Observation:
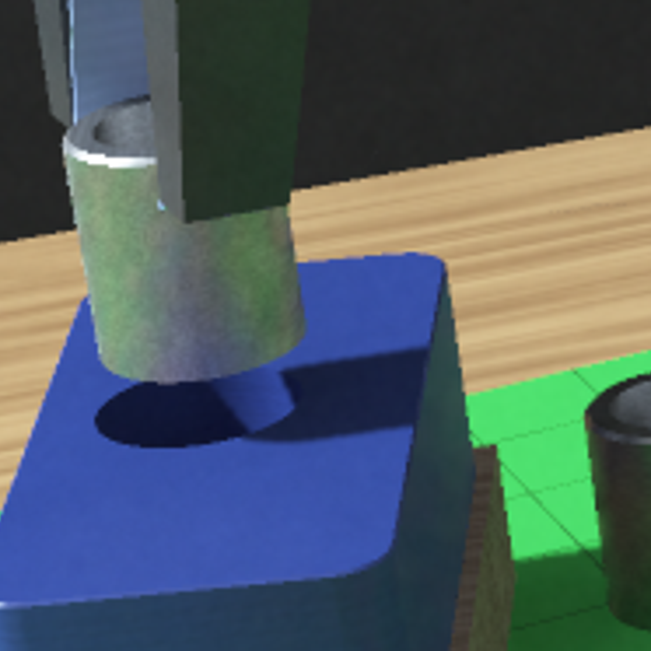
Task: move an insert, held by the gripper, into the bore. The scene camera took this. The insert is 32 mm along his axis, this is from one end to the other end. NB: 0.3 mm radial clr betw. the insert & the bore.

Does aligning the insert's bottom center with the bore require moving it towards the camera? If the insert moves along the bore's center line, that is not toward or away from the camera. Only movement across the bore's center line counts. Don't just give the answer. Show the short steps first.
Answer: Bottom at (203, 341), bore at (199, 406)
Gap along the axis ≈ 11.2 mm
Pushed straight in, it lands at (216, 416)
Its miss has a component of 12.6 px towards the camera
Scale that way ≈ 2.7 px/mm
Offset = 12.6 / 2.7 = 4.7 mm
So: No
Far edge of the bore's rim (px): (192, 368)
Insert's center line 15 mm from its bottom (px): (186, 239)
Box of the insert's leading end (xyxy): [99, 302, 306, 382]
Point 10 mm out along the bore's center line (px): (187, 339)
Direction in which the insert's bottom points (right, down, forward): [0.08, 0.91, 0.40]
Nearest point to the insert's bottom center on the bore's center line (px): (186, 331)
